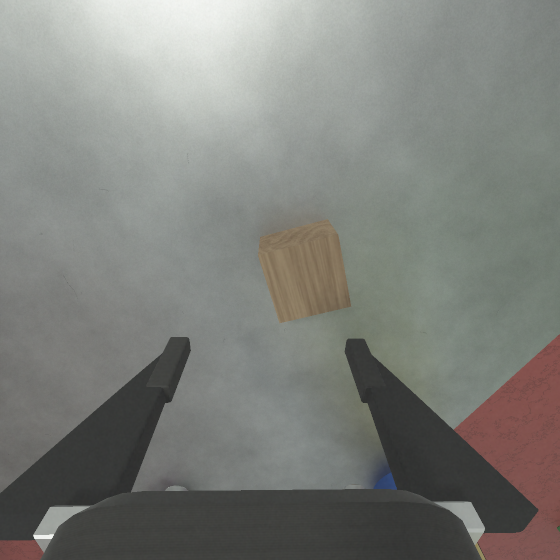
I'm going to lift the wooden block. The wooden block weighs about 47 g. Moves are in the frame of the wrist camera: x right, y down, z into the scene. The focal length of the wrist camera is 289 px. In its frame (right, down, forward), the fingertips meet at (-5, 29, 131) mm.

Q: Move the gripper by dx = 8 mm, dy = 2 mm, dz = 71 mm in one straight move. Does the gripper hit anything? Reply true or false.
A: false

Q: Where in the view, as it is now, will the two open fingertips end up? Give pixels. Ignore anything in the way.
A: (234, 324) and (334, 325)

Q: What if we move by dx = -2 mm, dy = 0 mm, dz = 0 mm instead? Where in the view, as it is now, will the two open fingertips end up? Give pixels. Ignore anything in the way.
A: (186, 344) and (341, 345)

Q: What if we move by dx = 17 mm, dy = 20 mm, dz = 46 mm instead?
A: (241, 360) and (356, 360)
